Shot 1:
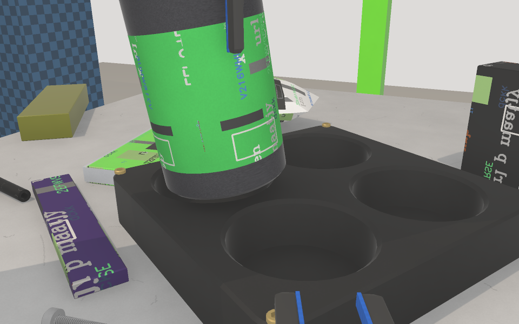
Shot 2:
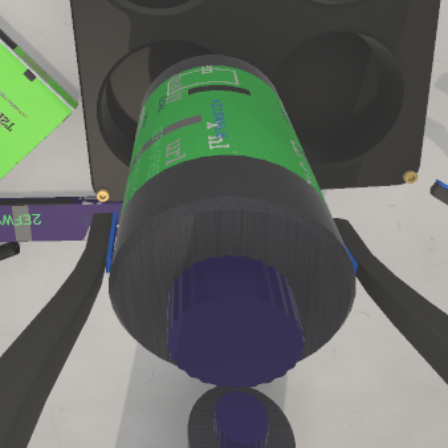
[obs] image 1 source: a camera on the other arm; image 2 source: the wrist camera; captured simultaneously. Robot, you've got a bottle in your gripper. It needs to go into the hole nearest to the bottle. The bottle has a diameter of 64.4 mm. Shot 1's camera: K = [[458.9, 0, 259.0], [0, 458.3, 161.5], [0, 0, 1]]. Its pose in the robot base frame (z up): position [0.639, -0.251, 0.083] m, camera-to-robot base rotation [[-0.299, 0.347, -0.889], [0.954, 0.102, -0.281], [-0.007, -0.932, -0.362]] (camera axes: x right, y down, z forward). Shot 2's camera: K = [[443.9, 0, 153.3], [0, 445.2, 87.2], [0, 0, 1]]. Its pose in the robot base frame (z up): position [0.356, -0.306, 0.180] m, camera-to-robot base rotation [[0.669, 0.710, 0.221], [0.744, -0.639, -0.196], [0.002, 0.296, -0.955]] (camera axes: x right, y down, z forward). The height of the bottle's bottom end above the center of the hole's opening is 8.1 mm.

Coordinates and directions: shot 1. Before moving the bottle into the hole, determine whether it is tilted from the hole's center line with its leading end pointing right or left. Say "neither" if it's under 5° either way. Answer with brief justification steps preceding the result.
Leading end at [226, 173]
50 mm back along its center line: [208, 81]
If it were straight, that would be at [223, 80]
The difference has a component of 15.1 px left
At about 2.03 px/mm, that's 15.1 / 2.03 = 7.4 mm
Its rear end leans asin(7.4 / 50) = 9° that way, so its leading end points right
So: Right

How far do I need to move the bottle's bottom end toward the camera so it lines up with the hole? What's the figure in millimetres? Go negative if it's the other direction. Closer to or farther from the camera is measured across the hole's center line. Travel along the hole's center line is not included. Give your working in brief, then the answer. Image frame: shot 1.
Shot 1: leading end at [226, 173], hole at [213, 175]
Shot 2: leading end at [210, 118], hole at [169, 112]
Let g be the gap along the axis, d the offset away from shot 1's camera, and s the offset to the right in shot 1
s ≈ 7.6 mm
In shot 1 it looks 1.1 mm out along the axis: 0.92 g + 0.39 d - 0.01 s = 1.1
In shot 2 it looks 18.1 mm across the axis (right is positive): -0.85 d + 0.52 s = 18.1
Solving: g = 8.3 mm, d = -16.6 mm
So: -16.6
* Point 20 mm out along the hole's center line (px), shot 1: [211, 142]
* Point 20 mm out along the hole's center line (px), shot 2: [171, 128]
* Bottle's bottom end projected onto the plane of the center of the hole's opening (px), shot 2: [208, 112]
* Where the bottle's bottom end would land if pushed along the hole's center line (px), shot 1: [227, 187]

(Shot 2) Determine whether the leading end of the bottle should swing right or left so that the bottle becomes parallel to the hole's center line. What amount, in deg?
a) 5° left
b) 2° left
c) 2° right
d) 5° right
a

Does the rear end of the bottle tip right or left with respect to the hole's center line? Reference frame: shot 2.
Left
